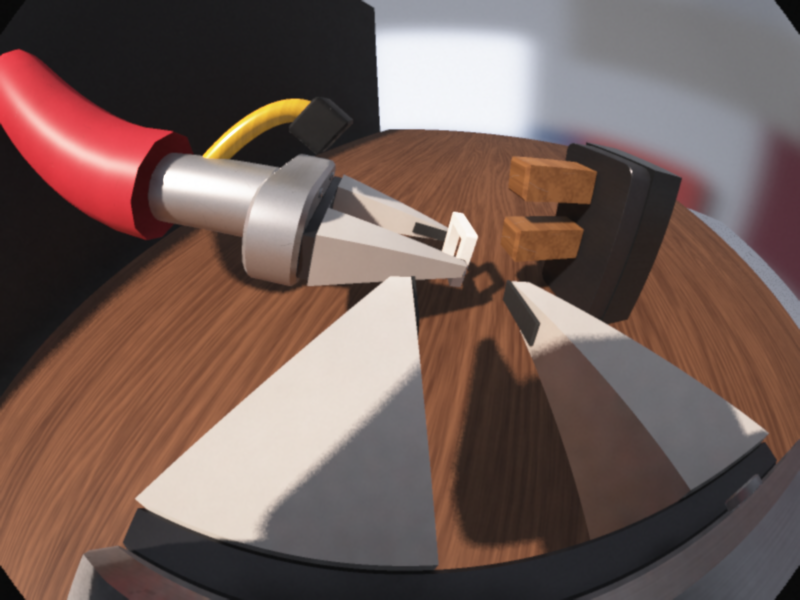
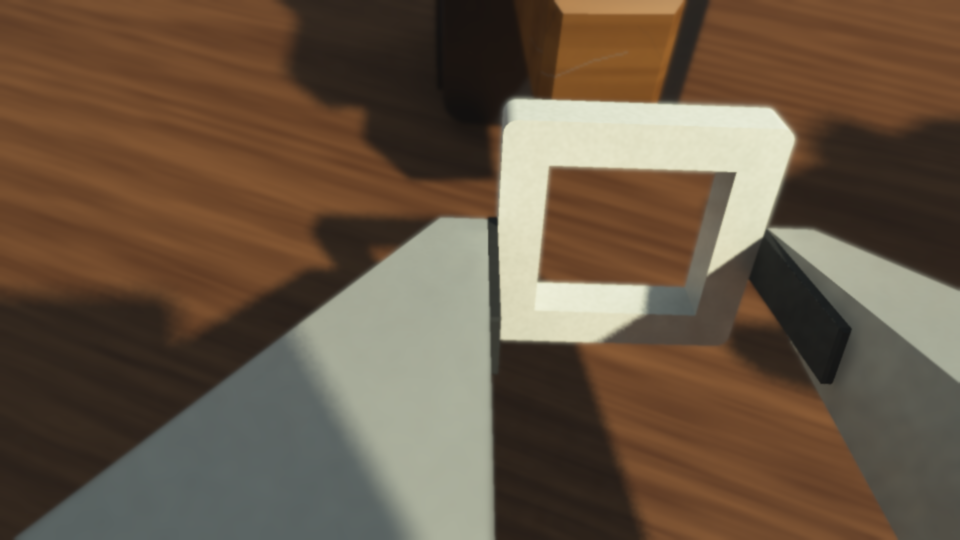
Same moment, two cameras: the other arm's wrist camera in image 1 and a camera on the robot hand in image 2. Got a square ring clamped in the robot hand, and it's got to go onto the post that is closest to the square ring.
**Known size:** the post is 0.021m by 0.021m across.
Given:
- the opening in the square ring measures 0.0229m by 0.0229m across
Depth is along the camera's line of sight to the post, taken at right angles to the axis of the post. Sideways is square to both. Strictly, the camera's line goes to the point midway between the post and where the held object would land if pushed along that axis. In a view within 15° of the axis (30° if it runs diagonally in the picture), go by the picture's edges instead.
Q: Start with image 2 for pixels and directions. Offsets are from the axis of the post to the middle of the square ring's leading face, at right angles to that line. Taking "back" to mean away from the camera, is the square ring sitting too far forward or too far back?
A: too far back
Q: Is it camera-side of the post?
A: No.
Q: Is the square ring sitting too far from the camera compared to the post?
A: Yes
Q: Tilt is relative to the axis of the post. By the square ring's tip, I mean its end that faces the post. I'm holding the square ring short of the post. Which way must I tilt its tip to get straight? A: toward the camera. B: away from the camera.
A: A
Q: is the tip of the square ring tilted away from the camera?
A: yes
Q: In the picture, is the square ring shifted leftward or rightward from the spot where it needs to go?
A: It's shifted leftward.
